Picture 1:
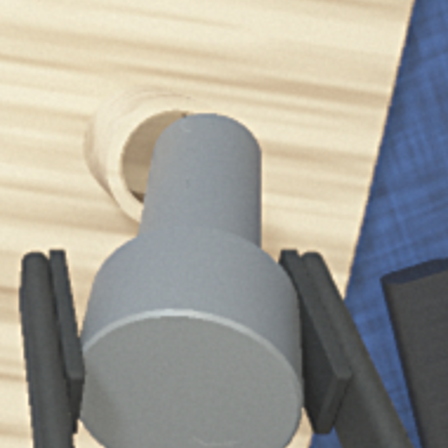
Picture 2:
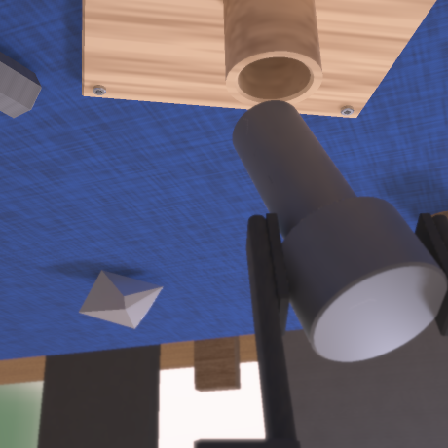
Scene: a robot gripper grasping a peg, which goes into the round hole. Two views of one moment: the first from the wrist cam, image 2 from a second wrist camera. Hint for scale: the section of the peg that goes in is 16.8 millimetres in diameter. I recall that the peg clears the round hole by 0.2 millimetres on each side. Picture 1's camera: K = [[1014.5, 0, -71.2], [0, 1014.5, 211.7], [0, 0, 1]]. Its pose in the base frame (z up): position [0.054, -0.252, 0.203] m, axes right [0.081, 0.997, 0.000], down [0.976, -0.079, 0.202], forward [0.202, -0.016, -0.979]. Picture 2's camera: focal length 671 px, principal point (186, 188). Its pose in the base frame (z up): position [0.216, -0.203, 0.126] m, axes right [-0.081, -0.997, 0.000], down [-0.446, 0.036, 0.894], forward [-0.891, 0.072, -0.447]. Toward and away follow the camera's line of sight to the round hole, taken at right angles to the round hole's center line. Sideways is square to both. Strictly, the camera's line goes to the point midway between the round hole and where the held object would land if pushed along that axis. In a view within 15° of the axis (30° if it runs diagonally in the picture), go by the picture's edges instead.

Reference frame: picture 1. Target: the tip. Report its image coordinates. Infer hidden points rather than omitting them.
(206, 156)
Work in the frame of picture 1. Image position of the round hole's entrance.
(173, 164)
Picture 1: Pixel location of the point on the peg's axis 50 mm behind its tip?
(186, 362)
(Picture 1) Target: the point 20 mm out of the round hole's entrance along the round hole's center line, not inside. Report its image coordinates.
(205, 185)
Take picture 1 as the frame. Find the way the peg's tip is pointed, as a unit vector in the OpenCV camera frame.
[0.27, -0.53, 0.80]
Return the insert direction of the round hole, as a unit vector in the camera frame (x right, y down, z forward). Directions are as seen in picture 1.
[0.00, -0.20, 0.98]
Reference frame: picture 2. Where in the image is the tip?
(264, 127)
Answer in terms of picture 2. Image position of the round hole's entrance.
(273, 81)
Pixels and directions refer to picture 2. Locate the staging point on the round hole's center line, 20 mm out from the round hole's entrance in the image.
(279, 155)
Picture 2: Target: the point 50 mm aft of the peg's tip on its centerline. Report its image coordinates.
(362, 286)
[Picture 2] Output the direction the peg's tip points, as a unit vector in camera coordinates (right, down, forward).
[-0.27, -0.64, 0.72]
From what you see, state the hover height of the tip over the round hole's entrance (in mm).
10.9 mm
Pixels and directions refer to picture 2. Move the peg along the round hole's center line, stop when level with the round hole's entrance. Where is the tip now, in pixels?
(262, 89)
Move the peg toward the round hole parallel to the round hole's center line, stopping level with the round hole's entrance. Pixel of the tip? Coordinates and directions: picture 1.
(189, 146)
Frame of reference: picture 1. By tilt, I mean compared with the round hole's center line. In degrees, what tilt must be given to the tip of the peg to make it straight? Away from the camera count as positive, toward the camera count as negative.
-3°
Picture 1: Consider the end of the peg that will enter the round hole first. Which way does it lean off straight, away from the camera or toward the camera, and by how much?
Away from the camera, 3°
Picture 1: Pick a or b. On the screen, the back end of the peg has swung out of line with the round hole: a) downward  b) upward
a
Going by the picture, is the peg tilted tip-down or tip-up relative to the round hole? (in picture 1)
tip-up
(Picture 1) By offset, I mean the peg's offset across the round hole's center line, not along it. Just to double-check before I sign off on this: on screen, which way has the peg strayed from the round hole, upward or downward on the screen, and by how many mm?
Upward, 3.9 mm
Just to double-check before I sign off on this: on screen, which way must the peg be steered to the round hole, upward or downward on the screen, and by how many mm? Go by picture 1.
Downward, 3.9 mm
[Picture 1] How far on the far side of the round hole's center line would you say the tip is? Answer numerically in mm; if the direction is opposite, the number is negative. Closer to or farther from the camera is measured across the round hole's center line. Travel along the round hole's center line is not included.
0.6
